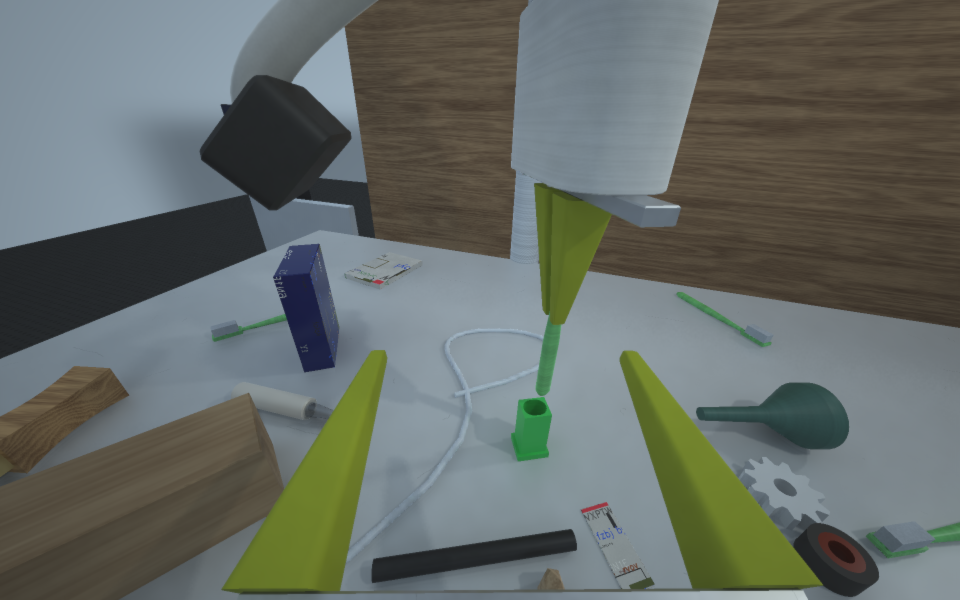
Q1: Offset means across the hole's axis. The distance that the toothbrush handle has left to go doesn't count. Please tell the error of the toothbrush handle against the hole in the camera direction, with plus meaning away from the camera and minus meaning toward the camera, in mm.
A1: +3.2 mm

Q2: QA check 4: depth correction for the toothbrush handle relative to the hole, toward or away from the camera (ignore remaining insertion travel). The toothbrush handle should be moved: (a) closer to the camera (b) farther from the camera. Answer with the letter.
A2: a

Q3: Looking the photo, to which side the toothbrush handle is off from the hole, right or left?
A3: Right

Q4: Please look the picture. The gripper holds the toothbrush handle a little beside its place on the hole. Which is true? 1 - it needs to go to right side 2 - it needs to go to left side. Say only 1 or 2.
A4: 2

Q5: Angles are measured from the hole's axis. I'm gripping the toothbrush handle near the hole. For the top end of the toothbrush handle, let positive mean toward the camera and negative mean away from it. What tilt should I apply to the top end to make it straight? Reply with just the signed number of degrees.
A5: -3
